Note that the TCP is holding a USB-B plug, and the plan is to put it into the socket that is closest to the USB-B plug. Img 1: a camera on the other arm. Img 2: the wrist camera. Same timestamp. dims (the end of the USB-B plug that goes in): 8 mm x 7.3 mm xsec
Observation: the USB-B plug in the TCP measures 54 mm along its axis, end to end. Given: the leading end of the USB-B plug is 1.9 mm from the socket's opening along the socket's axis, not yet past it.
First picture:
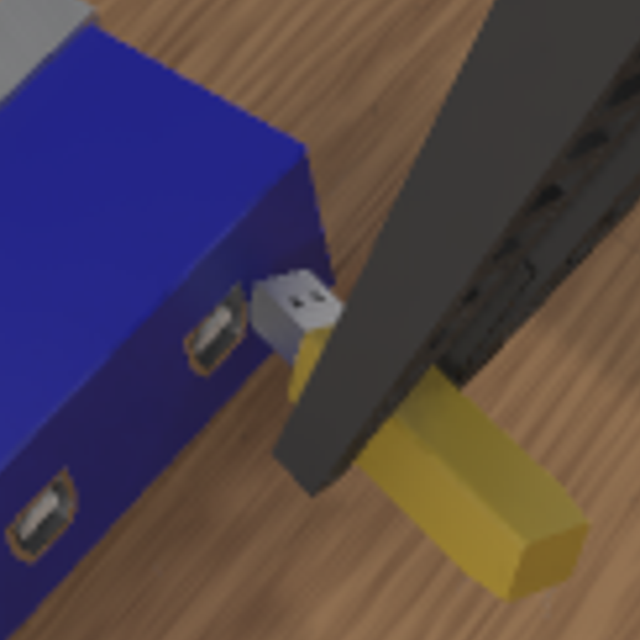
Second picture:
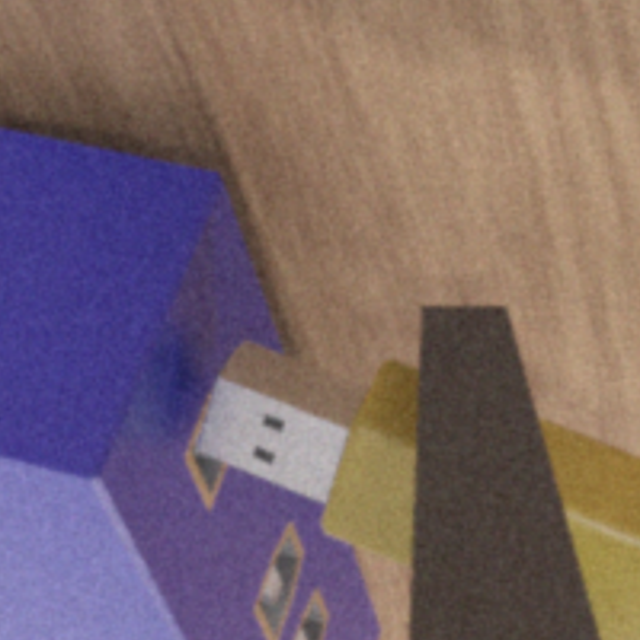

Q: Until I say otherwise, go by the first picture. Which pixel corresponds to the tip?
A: [273, 297]

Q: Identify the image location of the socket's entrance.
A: [218, 334]

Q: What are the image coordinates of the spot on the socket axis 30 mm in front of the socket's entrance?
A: [410, 449]

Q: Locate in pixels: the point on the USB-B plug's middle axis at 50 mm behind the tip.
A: [528, 543]

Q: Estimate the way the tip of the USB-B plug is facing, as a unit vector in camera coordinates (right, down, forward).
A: [-0.67, -0.60, 0.44]

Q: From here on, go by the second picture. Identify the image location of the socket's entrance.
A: [216, 433]

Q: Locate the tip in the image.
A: [220, 387]

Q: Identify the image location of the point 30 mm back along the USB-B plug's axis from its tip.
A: [555, 524]

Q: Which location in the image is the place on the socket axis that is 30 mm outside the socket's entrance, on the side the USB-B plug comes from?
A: [548, 514]

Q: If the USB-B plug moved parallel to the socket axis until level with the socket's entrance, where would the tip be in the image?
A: [199, 382]

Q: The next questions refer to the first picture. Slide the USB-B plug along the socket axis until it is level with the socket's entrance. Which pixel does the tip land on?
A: [261, 290]

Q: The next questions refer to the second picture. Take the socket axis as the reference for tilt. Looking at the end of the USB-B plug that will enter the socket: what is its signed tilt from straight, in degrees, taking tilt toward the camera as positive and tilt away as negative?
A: 11°

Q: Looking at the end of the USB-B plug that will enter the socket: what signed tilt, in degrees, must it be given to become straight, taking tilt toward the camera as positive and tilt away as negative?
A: -11°

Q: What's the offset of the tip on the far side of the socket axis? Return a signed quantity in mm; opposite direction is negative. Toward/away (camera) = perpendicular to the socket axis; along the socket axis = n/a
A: -7.5

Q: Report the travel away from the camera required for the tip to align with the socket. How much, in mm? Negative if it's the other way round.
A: 7.5

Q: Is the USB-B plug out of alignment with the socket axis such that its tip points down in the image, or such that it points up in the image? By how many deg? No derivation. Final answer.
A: up, 8°

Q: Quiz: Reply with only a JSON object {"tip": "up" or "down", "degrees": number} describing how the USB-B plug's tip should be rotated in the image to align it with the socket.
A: {"tip": "down", "degrees": 8}

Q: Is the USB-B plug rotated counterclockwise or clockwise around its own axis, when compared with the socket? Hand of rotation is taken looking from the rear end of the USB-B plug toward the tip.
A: clockwise

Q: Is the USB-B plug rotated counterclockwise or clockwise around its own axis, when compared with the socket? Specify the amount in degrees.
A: clockwise, 28°
